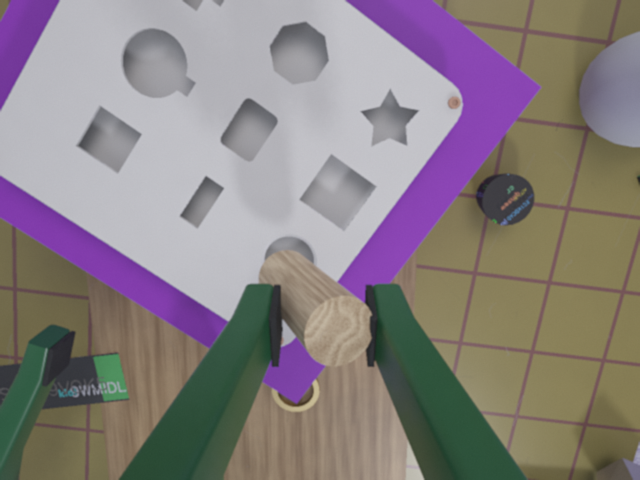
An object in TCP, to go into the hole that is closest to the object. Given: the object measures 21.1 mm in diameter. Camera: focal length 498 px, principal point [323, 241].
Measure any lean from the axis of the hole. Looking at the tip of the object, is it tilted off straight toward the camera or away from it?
Away
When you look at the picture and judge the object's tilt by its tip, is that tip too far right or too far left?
The tip is too far left.
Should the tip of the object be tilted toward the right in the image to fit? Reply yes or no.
yes
